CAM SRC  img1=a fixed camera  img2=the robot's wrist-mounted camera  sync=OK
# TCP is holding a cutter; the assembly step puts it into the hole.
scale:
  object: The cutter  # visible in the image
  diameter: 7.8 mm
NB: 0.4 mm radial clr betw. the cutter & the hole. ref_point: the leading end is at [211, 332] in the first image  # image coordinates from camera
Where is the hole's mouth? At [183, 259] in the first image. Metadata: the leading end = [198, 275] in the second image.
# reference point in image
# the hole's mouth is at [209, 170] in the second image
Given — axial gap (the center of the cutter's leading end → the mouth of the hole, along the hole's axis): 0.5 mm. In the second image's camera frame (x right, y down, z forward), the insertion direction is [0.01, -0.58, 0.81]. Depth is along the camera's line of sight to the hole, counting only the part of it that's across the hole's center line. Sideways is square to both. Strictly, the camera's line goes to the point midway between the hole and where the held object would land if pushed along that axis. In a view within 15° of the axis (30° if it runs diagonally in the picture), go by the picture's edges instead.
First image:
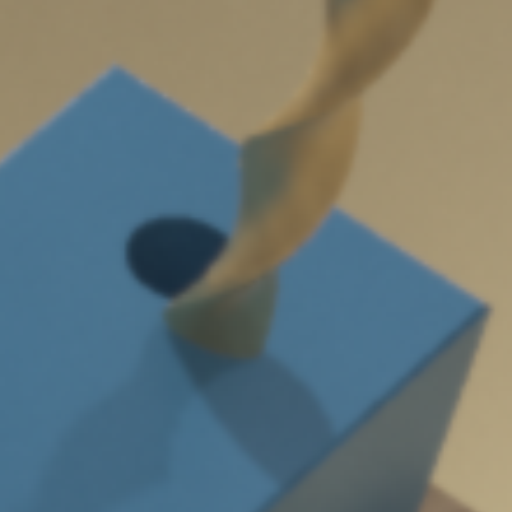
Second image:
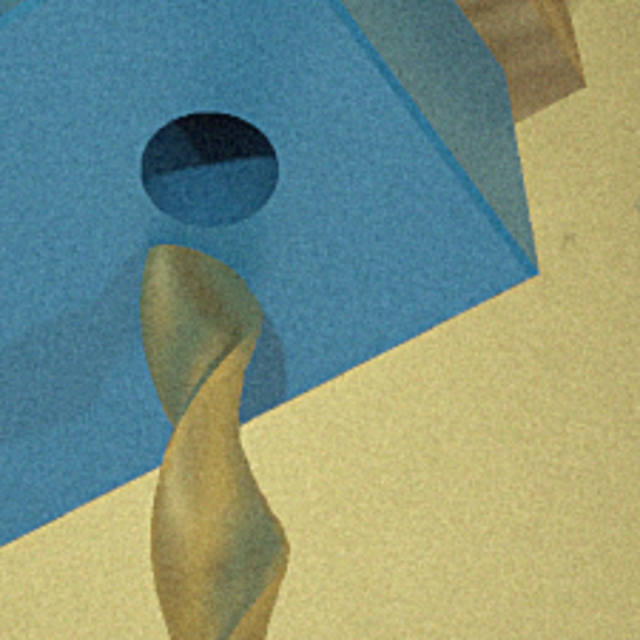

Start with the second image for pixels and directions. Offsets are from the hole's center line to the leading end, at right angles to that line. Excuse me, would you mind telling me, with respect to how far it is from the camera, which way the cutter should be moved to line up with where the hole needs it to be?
Nearer the camera
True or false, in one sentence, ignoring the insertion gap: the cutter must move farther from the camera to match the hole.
False, it must not move farther from the camera.
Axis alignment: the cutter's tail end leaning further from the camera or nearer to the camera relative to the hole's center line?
further
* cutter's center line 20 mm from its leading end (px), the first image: [295, 158]
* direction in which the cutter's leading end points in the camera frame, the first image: [-0.10, 0.59, 0.80]
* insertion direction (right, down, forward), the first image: [-0.02, 0.64, 0.77]
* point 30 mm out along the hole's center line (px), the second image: [200, 496]
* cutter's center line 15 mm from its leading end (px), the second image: [211, 441]
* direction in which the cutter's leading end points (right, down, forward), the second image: [-0.06, -0.64, 0.77]
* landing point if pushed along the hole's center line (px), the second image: [198, 270]
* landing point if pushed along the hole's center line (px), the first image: [210, 337]
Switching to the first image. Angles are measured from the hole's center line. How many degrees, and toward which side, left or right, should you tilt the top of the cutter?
6 degrees, left
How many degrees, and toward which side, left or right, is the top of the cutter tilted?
6 degrees, right
